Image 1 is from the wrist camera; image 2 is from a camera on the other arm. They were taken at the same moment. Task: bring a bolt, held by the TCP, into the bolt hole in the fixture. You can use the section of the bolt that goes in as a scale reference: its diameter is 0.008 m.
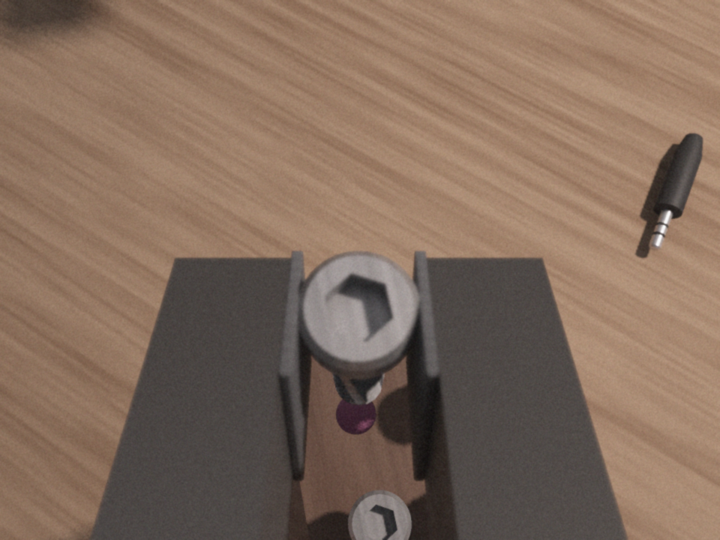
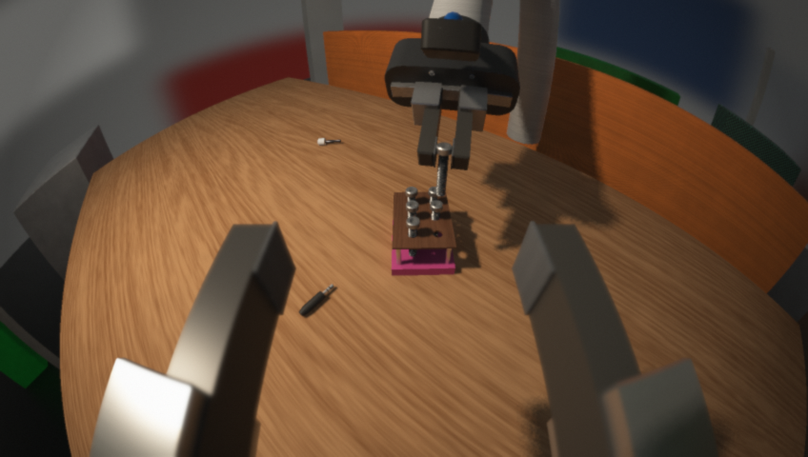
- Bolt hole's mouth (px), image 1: x=355, y=413
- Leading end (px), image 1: x=358, y=381
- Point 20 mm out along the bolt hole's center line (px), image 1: x=355, y=402
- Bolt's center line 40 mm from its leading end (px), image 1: x=358, y=320
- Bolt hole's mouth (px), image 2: x=437, y=233
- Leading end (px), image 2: x=440, y=193
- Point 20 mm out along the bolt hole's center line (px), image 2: x=439, y=217
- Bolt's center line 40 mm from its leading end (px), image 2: x=444, y=151
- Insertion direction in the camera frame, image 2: [0.01, 0.73, 0.69]
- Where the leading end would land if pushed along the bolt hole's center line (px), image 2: x=437, y=233
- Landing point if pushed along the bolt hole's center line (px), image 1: x=358, y=413

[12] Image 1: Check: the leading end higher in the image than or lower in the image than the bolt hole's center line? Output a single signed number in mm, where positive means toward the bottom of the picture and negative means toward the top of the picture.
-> 0.0

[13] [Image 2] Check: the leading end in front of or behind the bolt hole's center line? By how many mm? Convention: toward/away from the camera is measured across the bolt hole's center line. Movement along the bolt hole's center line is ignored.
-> 0.0 mm
